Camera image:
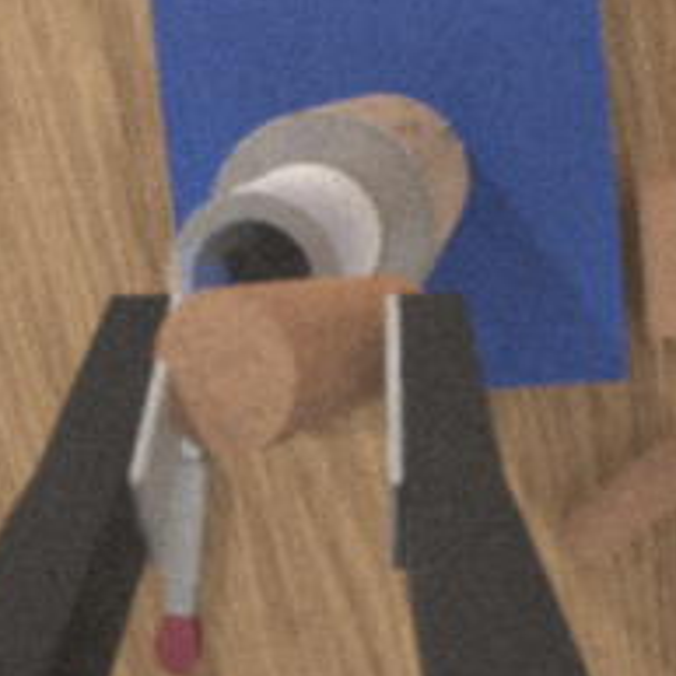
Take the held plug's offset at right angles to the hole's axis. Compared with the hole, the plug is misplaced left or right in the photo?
Right

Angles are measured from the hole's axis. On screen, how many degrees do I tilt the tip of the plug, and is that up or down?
6°, up

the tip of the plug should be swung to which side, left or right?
left

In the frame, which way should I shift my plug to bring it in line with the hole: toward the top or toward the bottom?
top
